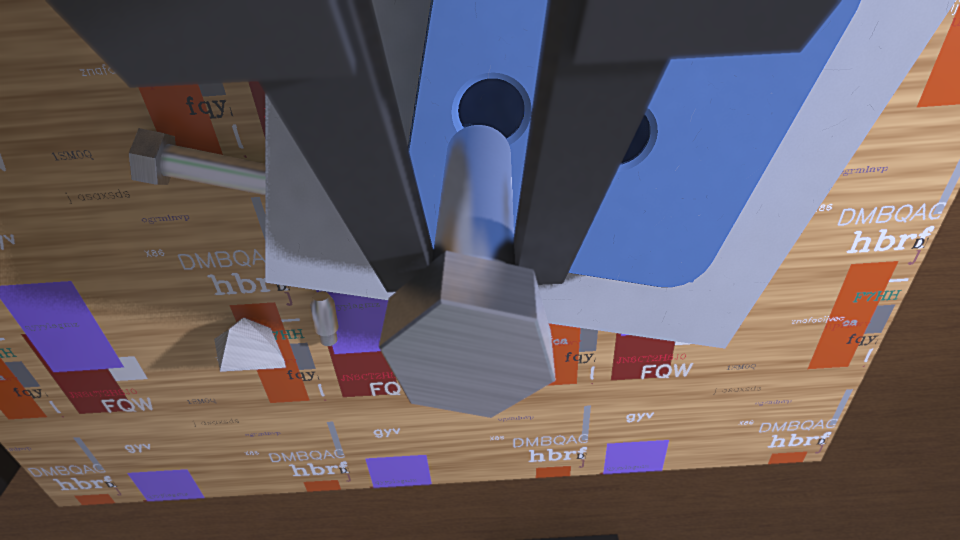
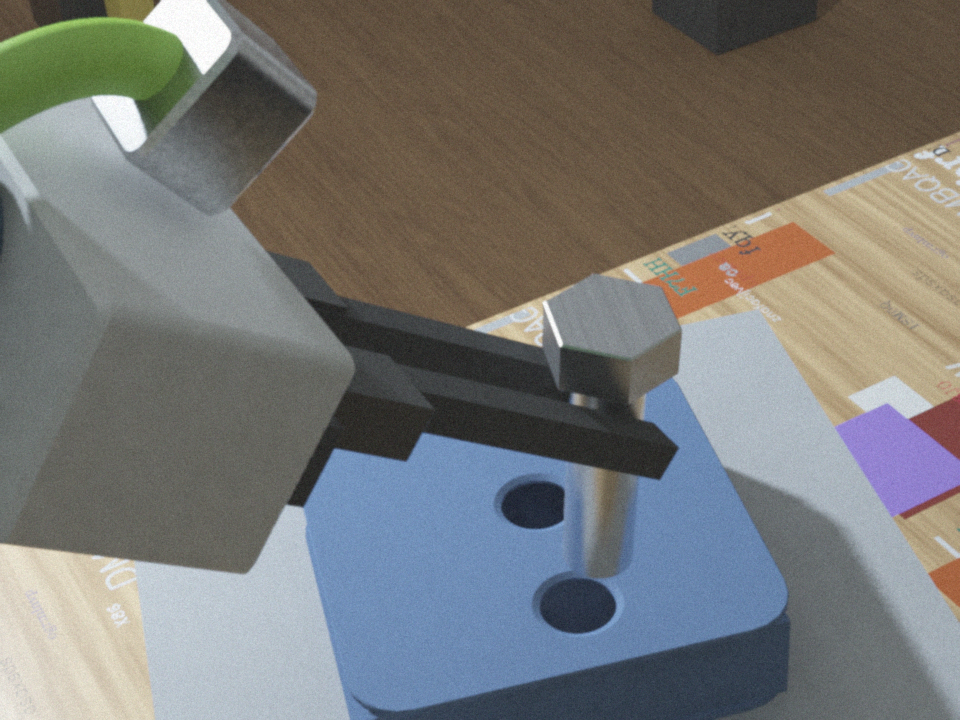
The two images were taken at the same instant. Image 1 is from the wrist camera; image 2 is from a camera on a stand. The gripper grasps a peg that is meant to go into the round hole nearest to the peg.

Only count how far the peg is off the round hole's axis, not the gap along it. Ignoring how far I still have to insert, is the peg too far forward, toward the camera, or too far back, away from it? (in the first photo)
It's too far back.
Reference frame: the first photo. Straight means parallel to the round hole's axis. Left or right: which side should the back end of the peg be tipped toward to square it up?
Right
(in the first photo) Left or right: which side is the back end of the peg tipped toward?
Left
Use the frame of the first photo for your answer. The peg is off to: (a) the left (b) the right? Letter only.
a
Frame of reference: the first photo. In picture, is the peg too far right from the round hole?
No
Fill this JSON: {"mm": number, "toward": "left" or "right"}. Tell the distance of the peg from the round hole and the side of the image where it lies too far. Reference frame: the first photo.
{"mm": 5, "toward": "left"}
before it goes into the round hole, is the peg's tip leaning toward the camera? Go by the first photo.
yes
